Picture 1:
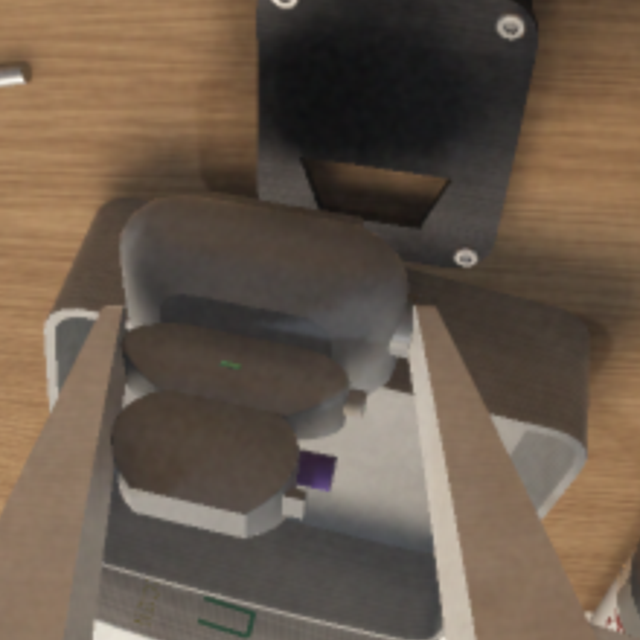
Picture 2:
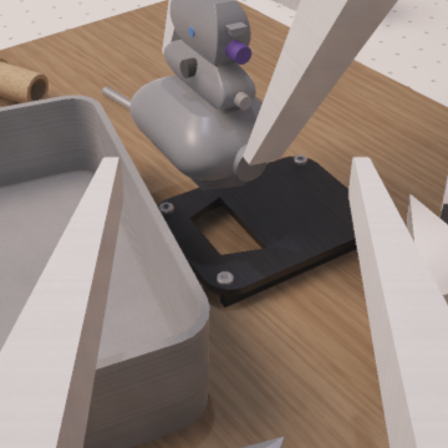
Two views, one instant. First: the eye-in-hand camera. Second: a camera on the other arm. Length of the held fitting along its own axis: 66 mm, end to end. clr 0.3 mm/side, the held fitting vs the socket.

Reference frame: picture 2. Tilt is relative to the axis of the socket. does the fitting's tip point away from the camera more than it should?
no

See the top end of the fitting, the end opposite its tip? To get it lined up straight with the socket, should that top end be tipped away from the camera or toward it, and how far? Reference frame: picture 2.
Toward the camera, 3 degrees.

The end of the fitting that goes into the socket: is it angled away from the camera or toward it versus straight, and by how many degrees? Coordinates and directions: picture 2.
Toward the camera, 3°

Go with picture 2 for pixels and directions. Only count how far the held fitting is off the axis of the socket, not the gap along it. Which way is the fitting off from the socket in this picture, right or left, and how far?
Left, 7 mm

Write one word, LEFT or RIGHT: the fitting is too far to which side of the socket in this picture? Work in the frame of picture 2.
LEFT

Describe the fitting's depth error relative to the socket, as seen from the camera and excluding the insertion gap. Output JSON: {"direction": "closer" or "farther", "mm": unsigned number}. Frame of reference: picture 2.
{"direction": "farther", "mm": 14}
